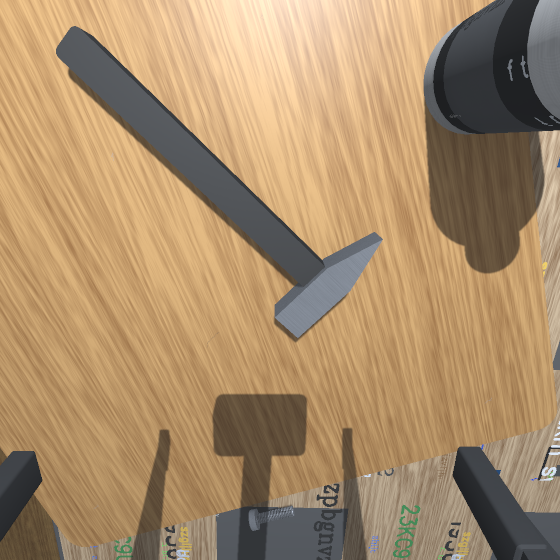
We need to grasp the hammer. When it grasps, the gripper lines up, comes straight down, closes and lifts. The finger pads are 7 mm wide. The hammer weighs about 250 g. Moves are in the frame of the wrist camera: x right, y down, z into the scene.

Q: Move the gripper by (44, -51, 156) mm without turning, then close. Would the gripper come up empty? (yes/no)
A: no
